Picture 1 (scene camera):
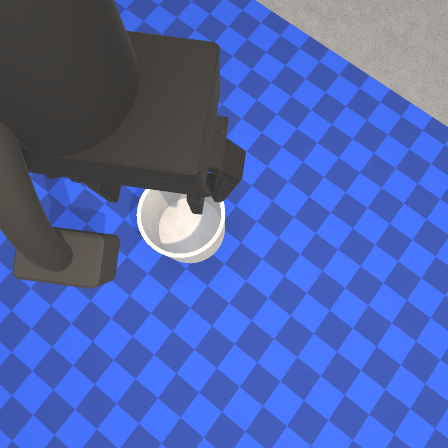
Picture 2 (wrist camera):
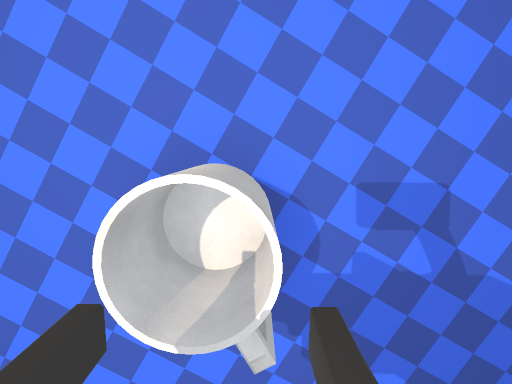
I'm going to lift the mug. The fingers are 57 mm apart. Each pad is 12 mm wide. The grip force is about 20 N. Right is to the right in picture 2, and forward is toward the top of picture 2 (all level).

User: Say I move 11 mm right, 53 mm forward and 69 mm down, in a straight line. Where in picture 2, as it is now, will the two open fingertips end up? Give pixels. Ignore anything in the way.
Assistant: (192, 142) and (307, 143)

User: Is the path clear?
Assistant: No

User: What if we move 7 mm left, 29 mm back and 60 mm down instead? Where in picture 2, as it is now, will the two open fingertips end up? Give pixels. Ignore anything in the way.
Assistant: (157, 306) and (270, 308)
